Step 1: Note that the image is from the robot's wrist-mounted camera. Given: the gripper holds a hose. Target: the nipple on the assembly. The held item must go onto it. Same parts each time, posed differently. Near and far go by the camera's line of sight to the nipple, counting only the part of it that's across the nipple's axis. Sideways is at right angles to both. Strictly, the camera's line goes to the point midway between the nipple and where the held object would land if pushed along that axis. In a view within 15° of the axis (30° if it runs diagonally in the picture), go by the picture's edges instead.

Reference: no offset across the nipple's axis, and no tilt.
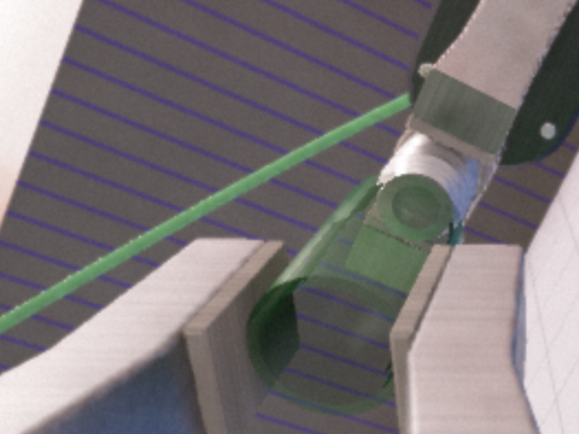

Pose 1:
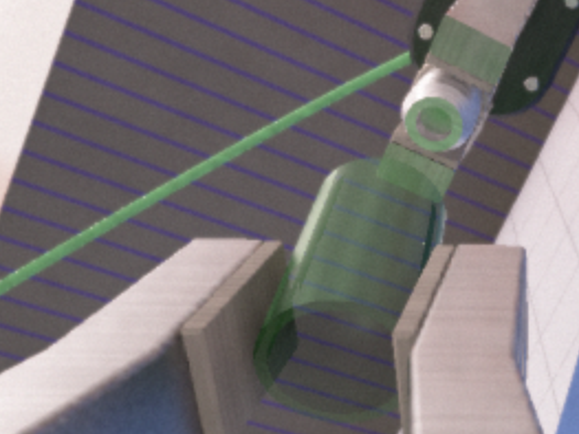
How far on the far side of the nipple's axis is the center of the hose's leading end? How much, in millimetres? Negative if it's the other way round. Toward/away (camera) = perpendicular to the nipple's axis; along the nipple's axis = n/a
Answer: -3.5

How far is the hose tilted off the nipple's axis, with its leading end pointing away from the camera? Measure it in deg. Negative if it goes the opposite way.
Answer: -4.1

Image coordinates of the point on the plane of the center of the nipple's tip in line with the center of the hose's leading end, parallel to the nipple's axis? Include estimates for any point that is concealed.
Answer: [442, 111]

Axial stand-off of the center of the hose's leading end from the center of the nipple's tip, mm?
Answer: 55.5 mm

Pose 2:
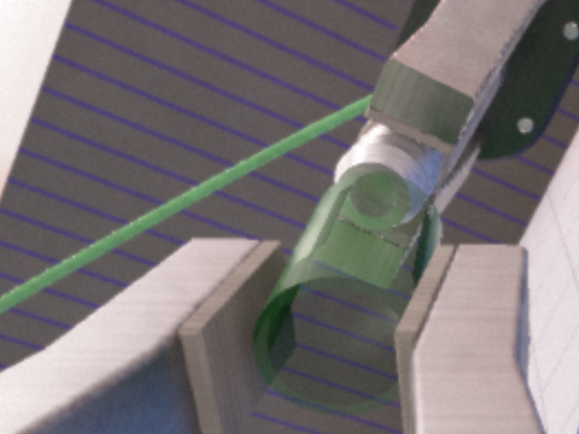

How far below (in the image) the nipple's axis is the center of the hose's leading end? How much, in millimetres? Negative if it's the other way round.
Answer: 1.0

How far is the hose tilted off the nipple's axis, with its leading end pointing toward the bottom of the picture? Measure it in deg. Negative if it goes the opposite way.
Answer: -0.8

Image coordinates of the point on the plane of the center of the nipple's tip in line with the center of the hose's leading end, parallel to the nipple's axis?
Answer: [397, 201]

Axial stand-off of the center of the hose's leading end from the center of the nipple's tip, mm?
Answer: 11.7 mm

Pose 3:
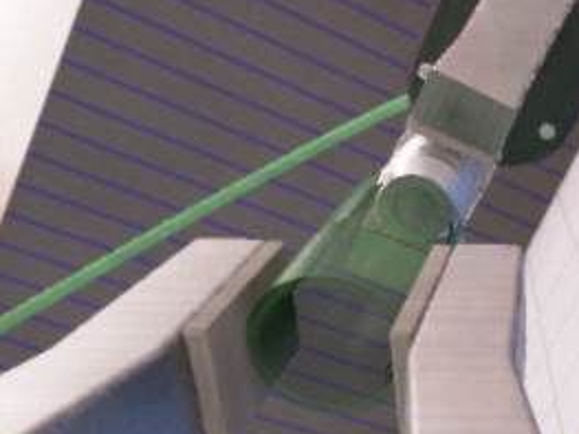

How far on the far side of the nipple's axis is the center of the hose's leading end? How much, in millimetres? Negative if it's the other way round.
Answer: -0.1

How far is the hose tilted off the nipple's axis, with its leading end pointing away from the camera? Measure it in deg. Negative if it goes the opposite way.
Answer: 0.0

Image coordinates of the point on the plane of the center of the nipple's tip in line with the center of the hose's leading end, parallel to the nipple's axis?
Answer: [415, 208]

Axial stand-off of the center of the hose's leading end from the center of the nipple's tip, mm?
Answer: 8.8 mm

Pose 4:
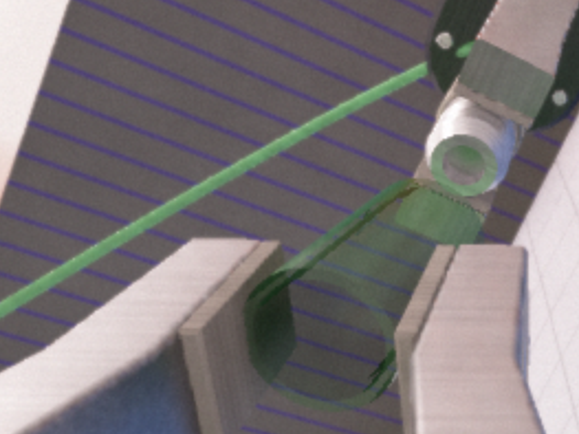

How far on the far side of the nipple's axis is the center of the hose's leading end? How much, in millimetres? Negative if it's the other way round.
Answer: 3.0

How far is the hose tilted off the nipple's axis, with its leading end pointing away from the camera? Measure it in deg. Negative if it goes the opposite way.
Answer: 0.7

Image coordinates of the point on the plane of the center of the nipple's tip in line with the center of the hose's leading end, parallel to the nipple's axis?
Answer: [452, 176]

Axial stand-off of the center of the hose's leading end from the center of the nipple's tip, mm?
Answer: 25.4 mm

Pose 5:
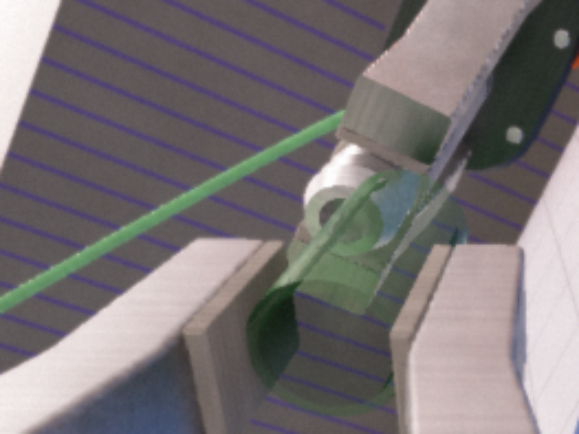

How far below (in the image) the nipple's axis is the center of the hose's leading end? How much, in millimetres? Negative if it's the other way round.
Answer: -0.2

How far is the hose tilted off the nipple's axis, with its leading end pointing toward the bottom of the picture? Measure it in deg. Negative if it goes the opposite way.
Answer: -1.3

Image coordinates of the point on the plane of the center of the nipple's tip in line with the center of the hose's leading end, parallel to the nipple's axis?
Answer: [411, 218]

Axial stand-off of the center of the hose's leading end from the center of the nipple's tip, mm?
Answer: 3.2 mm

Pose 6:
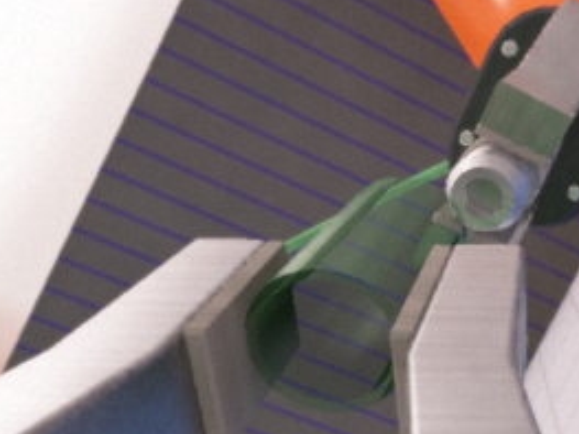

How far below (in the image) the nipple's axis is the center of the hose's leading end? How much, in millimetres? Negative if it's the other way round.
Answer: -0.1

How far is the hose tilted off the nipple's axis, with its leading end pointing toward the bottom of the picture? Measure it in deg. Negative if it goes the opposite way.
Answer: -6.8

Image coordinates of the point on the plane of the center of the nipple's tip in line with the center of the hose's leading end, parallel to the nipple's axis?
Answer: [443, 198]

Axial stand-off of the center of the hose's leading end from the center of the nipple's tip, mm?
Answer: Can't tell exactly when looking along the axis: roughly 17 to 34 mm. A side view would settle it.

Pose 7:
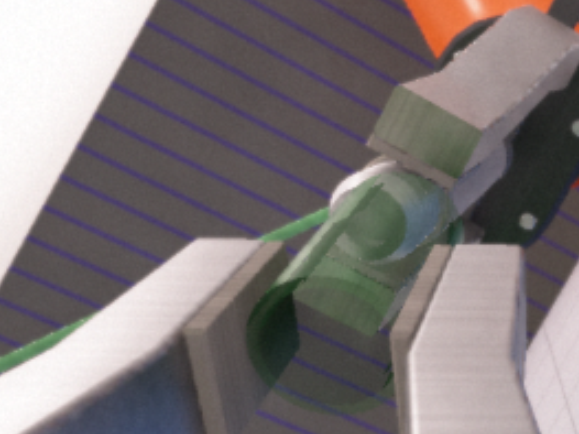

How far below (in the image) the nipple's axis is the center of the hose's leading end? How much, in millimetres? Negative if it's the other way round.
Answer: 0.5

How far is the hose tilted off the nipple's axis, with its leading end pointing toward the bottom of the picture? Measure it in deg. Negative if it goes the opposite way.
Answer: -11.3

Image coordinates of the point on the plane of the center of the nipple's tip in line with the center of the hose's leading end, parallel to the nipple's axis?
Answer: [405, 226]

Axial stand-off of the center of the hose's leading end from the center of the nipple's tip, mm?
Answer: 2.0 mm
